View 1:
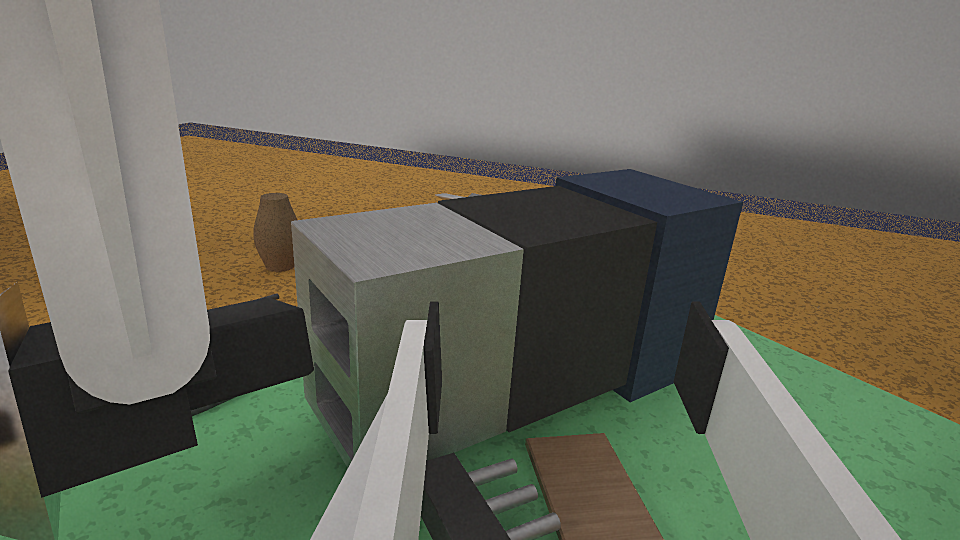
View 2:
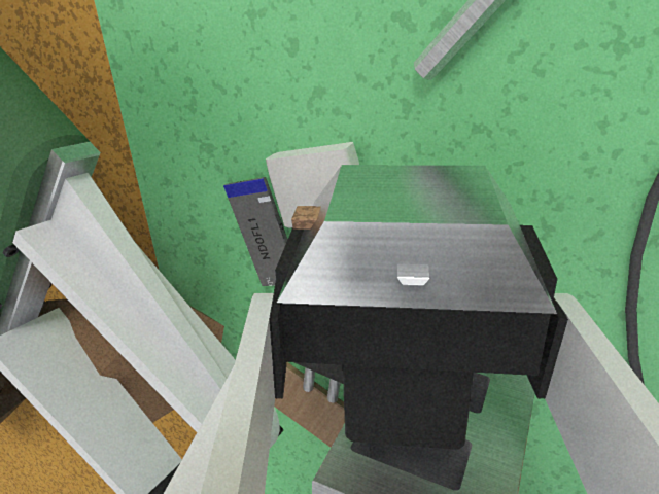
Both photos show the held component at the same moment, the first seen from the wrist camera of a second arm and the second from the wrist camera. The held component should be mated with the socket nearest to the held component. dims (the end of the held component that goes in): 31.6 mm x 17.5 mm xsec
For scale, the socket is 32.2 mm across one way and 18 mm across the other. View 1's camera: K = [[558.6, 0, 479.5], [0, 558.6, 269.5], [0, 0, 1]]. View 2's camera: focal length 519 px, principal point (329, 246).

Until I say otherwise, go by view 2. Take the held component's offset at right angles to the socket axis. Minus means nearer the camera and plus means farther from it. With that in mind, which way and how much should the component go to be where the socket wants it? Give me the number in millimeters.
+1.6 mm
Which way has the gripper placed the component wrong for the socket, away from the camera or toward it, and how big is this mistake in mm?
Toward the camera, 1.6 mm.
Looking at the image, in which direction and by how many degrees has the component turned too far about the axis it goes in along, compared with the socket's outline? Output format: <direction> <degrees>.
counterclockwise 18
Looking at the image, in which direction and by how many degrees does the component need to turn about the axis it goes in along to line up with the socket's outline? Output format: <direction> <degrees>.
clockwise 18
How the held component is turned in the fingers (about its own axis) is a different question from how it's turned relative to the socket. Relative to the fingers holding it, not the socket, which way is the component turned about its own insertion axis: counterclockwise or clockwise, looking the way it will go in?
Clockwise
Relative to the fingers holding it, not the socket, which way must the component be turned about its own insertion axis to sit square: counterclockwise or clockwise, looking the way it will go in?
Counterclockwise
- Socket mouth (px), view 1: (328, 325)
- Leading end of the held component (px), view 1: (290, 332)
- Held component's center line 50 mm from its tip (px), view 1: (68, 388)
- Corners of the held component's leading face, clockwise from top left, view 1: (269, 297), (303, 308), (314, 372), (279, 351)
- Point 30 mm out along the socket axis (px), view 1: (216, 352)
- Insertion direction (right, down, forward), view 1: [0.83, -0.17, 0.53]
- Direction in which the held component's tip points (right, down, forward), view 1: [0.80, -0.19, 0.57]
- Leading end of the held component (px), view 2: (404, 421)
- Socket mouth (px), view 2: (411, 445)
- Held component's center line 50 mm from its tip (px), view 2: (410, 269)
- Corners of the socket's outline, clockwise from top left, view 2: (371, 406), (473, 442), (459, 492), (348, 449)
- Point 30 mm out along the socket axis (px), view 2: (420, 369)
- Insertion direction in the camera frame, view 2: [0.00, 0.87, 0.50]
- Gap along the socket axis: 11.4 mm
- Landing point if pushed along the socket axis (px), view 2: (401, 448)
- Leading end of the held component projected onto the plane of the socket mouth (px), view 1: (330, 322)
